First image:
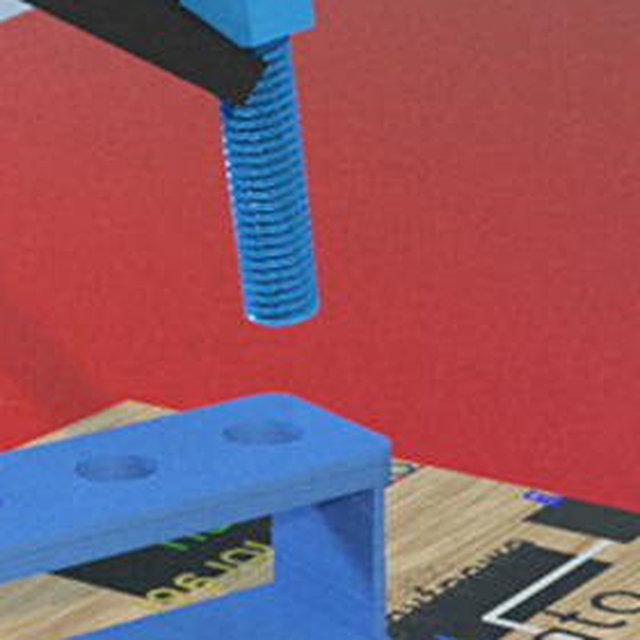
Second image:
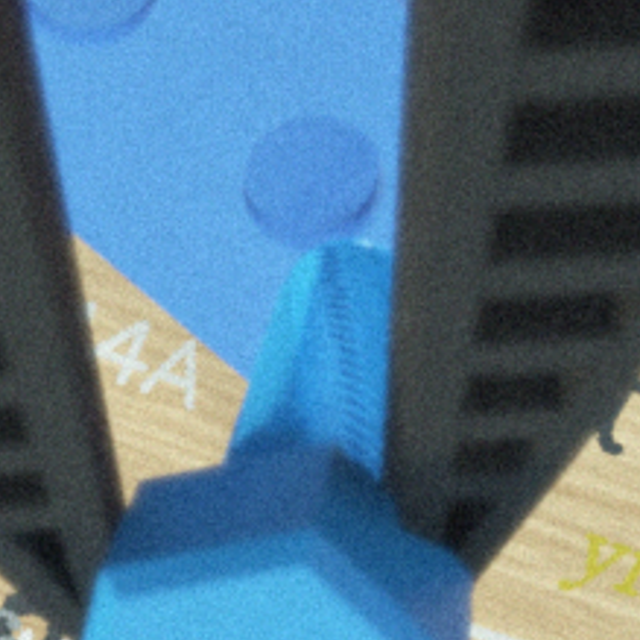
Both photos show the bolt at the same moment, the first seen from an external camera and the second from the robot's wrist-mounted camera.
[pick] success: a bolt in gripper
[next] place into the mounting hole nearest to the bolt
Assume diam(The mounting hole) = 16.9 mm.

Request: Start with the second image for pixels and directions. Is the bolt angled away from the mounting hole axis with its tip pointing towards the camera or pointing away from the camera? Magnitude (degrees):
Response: away, 6 deg

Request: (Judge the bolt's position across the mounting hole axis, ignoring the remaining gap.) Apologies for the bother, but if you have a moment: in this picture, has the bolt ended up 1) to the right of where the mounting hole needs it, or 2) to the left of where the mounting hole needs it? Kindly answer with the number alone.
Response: 1

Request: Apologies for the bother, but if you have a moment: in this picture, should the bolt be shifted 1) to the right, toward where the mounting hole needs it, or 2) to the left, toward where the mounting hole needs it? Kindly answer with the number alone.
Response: 2

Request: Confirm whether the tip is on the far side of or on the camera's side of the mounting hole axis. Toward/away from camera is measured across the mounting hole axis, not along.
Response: far side

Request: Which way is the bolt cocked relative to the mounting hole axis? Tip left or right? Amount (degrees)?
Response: right, 10 deg

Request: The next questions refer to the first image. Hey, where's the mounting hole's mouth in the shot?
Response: (263, 432)

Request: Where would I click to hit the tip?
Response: (282, 310)

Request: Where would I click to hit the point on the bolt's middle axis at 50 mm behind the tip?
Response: (255, 84)

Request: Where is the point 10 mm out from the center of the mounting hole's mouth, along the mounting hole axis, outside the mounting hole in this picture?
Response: (262, 386)

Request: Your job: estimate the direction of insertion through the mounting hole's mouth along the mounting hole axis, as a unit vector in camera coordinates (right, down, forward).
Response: [0.00, 0.95, 0.32]

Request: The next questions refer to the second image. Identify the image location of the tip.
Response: (352, 307)

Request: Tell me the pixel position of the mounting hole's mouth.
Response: (314, 186)

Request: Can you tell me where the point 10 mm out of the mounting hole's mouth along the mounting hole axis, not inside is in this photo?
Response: (322, 216)

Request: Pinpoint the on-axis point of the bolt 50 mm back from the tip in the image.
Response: (302, 527)

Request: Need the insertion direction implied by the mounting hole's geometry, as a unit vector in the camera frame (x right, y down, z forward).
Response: [-0.12, -0.51, 0.85]

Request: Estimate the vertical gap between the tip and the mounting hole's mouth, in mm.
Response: 26.2 mm

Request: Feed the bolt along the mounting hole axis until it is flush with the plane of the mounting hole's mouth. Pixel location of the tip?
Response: (330, 218)

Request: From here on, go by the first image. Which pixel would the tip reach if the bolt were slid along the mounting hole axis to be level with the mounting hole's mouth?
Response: (284, 430)
